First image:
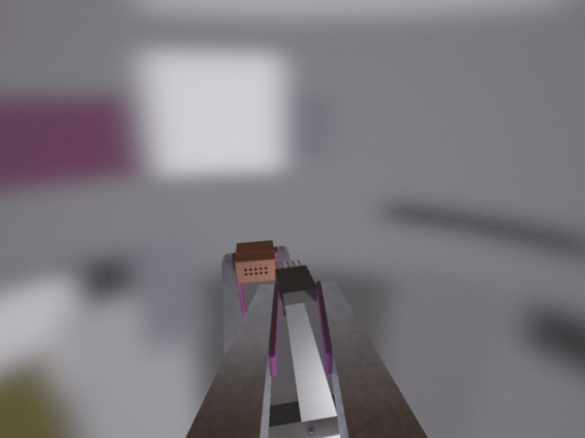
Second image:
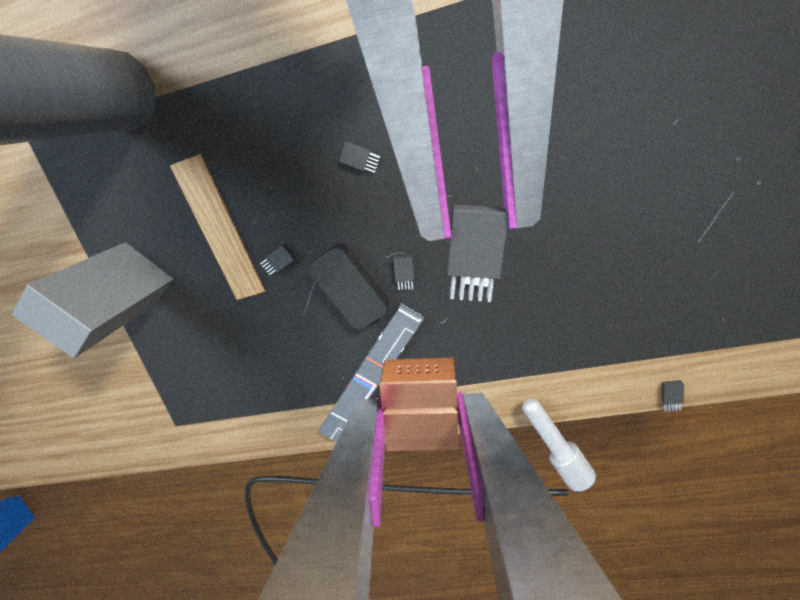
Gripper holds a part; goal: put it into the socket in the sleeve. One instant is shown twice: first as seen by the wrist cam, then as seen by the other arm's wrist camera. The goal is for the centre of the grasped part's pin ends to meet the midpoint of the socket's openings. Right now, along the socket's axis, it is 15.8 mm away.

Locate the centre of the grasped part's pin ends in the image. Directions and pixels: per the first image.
(287, 264)

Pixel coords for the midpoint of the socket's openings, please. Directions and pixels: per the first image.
(255, 271)

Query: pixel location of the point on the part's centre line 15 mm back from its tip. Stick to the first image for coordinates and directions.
(294, 282)

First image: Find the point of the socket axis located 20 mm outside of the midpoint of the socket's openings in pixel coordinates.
(255, 294)

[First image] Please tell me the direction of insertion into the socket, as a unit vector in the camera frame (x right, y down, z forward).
[-0.10, -0.36, 0.93]

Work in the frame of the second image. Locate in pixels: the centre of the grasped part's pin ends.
(470, 297)

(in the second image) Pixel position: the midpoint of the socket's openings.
(418, 369)

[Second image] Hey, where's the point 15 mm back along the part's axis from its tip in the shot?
(476, 246)

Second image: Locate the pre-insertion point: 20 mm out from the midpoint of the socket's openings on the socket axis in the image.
(413, 301)

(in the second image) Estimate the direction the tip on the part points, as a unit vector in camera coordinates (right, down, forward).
[-0.04, 0.91, 0.41]

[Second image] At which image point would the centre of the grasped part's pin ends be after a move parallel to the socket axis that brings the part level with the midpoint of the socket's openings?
(471, 348)

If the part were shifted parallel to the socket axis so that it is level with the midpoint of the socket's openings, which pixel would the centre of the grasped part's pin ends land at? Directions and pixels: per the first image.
(284, 249)

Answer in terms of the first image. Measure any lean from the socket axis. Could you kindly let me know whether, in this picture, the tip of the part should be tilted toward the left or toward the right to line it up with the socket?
The tip should be tilted toward the right.

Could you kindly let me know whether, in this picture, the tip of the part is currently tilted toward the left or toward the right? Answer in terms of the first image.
The tip is tilted toward the left.

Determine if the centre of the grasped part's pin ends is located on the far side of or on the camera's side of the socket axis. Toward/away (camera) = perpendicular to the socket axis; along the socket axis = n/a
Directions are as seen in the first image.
Camera's side

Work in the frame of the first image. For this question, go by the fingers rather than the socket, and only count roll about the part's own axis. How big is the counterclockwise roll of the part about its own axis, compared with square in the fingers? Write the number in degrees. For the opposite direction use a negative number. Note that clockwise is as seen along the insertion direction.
-1

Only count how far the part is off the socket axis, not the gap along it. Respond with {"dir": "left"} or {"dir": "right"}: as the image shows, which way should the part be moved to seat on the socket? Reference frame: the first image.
{"dir": "left"}

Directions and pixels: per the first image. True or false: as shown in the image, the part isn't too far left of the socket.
True
